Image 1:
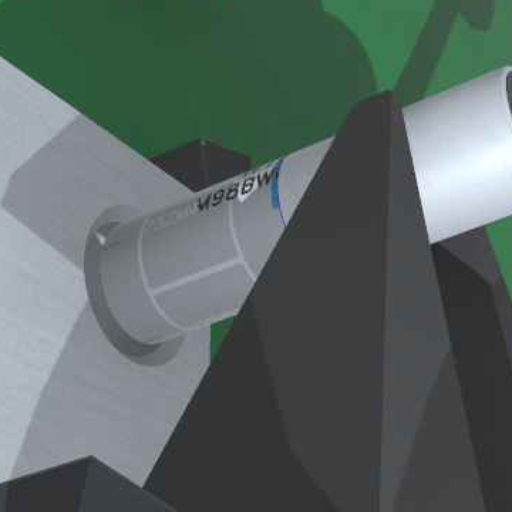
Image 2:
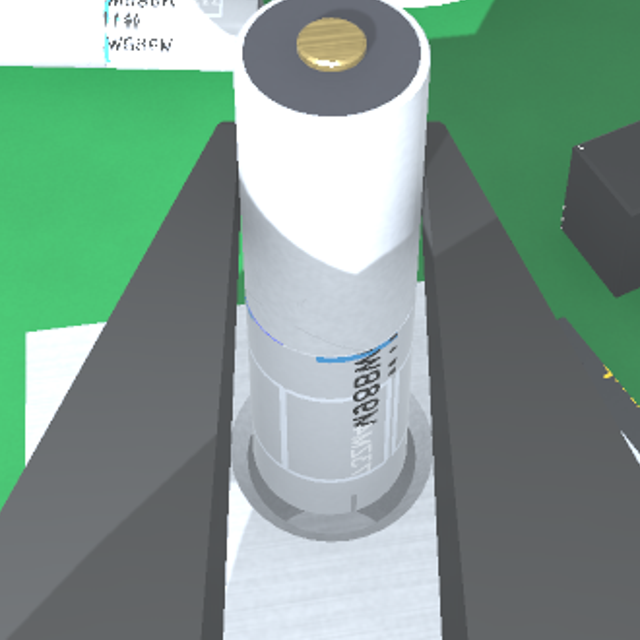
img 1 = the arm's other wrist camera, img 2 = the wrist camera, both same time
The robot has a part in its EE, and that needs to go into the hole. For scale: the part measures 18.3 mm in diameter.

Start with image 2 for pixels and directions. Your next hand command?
It's lined up and straight, so push it straight in.
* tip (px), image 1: x=139, y=282
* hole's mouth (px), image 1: x=139, y=283
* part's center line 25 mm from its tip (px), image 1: x=280, y=228
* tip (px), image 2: x=329, y=444
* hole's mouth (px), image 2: x=331, y=444
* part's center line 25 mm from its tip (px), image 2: x=330, y=315
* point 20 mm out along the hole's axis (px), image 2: x=332, y=343
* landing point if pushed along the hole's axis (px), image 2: x=329, y=444
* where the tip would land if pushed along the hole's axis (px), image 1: x=138, y=282
